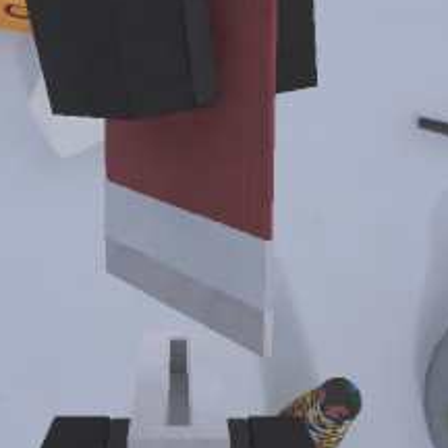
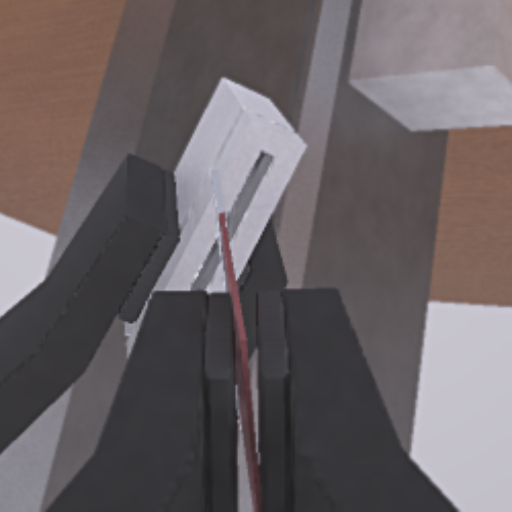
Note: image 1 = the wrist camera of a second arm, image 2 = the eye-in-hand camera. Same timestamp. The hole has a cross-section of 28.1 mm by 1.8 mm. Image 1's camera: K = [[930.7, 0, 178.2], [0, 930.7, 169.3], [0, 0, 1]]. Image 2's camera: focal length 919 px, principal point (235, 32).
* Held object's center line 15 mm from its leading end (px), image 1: (178, 152)

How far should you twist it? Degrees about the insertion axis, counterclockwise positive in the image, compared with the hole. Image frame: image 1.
-33
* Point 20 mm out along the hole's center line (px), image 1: (178, 163)
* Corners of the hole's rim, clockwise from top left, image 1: (170, 337), (187, 337), (190, 425), (167, 425)
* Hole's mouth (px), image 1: (178, 374)
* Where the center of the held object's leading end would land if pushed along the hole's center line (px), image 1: (178, 373)
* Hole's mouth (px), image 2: (216, 254)

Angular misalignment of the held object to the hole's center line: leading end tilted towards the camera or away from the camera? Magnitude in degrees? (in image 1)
Away, 8 deg

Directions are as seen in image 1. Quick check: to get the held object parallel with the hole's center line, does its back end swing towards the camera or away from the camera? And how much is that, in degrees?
Away, 8 deg
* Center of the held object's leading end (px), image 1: (178, 308)

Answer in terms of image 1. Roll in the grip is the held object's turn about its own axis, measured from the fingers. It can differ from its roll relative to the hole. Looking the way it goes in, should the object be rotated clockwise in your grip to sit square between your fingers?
Yes

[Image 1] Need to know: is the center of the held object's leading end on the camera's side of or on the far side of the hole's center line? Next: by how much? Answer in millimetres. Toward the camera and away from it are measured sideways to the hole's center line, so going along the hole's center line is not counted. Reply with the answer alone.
0 mm
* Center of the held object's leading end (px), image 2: (225, 274)
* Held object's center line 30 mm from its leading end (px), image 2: (255, 465)
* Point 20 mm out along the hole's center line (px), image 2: (244, 334)
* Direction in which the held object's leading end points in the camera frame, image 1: [0.00, 0.98, 0.21]
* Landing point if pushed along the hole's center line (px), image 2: (217, 252)
